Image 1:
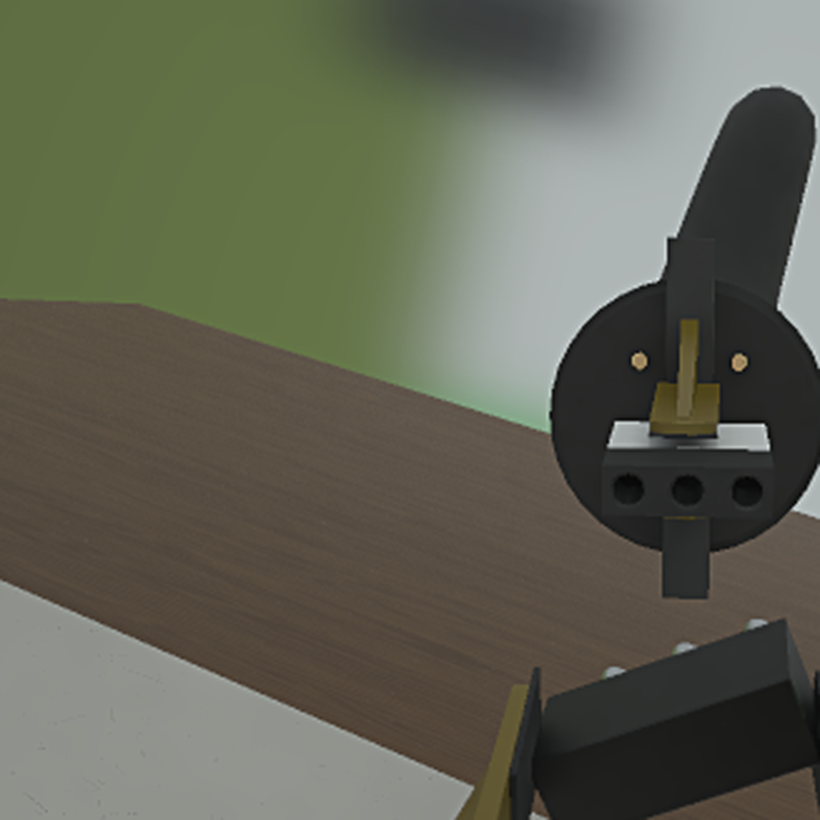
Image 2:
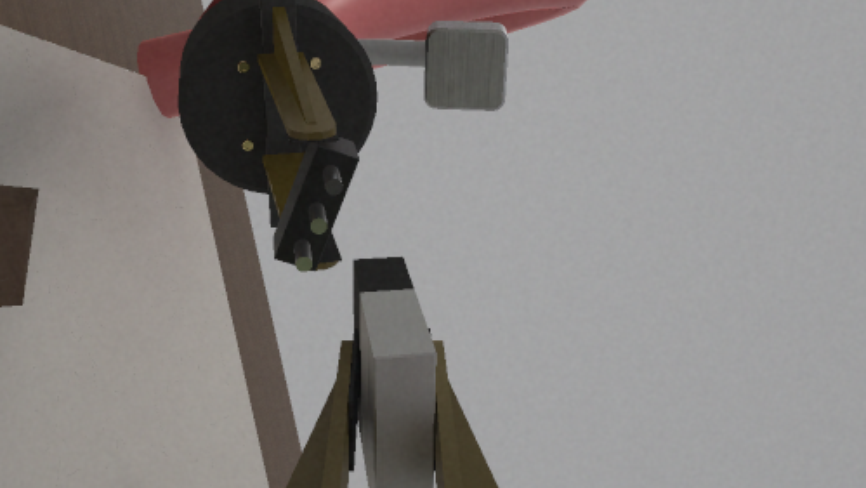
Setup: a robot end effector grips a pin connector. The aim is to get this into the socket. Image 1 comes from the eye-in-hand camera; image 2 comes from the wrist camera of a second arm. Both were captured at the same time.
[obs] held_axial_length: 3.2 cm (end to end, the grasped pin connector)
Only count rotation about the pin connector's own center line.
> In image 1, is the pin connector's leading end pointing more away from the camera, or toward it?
Away
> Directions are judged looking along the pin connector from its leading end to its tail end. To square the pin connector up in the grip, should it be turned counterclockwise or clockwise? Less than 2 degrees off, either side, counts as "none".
Counterclockwise
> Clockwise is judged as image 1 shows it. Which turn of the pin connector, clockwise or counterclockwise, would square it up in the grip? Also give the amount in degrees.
22 degrees clockwise
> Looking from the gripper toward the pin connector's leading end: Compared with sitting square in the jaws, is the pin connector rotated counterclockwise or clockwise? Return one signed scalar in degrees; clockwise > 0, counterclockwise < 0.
-22
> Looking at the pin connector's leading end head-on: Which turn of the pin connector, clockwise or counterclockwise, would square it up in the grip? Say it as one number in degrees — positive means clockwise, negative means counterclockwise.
-22
